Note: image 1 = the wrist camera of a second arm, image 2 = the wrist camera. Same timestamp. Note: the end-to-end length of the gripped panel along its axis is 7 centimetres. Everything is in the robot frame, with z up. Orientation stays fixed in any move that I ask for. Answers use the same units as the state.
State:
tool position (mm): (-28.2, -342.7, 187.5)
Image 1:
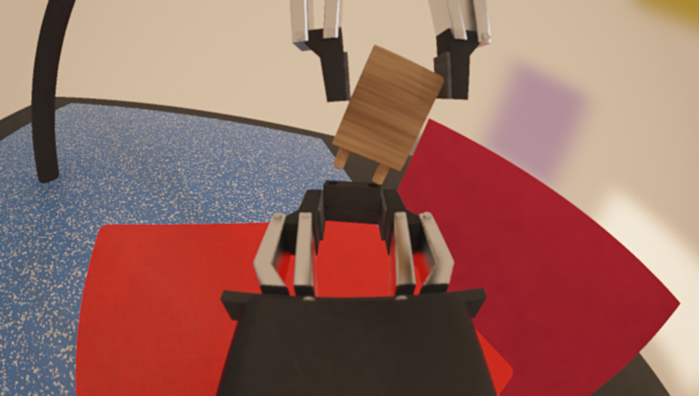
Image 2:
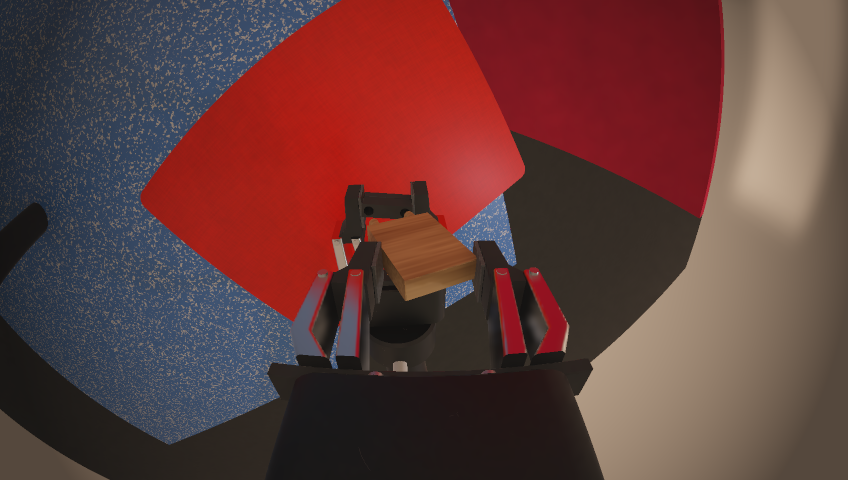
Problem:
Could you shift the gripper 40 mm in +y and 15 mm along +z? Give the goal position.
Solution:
(-28.2, -302.7, 202.5)
